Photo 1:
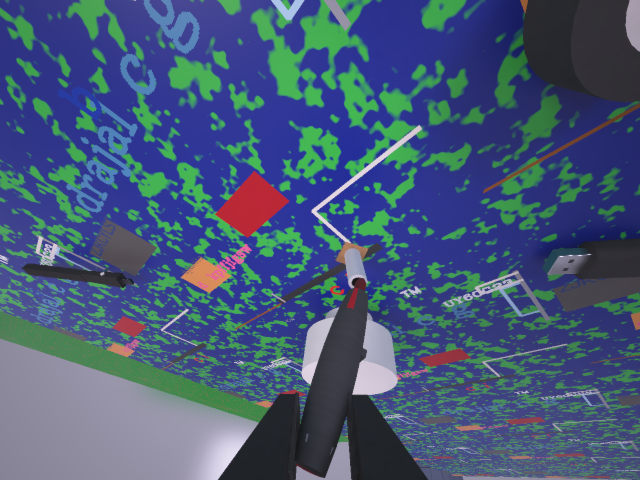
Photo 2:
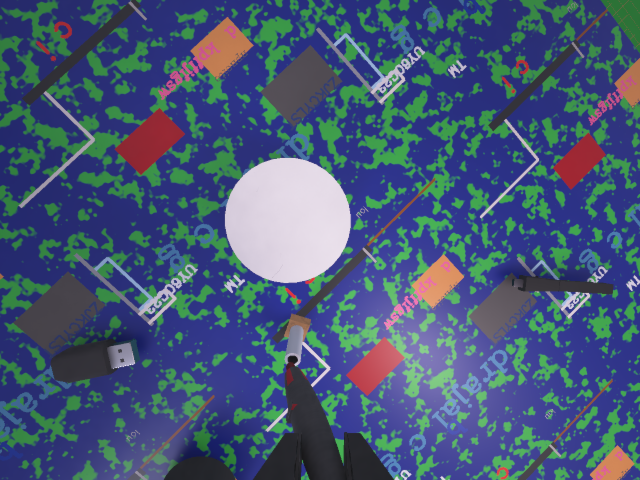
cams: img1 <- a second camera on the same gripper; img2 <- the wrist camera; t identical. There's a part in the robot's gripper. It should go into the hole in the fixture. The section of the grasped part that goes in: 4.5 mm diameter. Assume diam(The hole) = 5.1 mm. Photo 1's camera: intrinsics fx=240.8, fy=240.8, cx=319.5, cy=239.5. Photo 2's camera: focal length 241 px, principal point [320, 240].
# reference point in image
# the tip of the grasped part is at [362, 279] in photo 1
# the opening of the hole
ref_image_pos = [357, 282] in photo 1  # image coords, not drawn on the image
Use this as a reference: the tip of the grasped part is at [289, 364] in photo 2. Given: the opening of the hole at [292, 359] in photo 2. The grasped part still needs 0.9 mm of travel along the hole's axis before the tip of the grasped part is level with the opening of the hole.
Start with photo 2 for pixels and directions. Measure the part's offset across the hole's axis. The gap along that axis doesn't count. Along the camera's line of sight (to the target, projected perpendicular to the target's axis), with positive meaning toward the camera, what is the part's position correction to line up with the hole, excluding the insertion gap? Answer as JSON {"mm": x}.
{"mm": 2.2}

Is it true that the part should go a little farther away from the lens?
No

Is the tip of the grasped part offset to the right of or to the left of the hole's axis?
left

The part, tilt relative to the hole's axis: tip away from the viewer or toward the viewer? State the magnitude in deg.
14 degrees away

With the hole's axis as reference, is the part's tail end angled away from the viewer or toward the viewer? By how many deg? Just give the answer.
14 degrees toward
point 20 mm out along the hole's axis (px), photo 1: [365, 318]
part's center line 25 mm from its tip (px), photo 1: [347, 332]
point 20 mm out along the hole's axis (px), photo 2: [287, 396]
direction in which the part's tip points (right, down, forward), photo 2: [-0.32, -0.09, 0.94]
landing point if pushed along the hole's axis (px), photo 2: [289, 363]
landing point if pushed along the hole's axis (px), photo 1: [361, 278]
